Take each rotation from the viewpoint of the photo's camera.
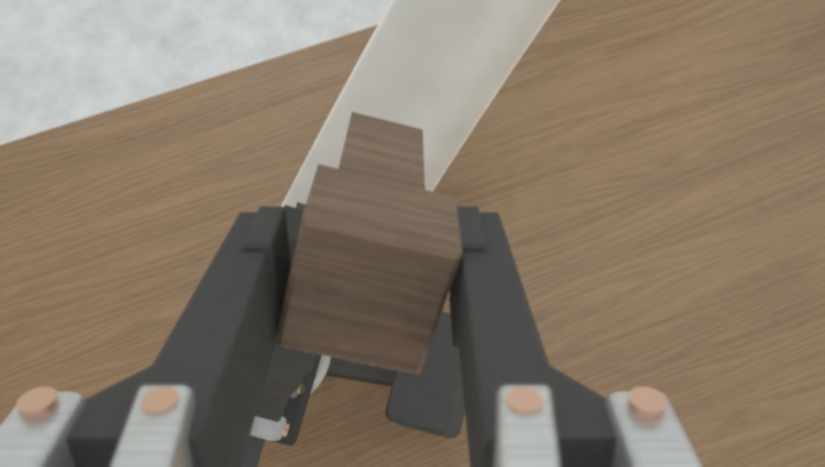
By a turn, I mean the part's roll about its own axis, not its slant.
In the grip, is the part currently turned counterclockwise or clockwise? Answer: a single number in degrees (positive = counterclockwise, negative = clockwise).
-15
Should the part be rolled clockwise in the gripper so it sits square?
No
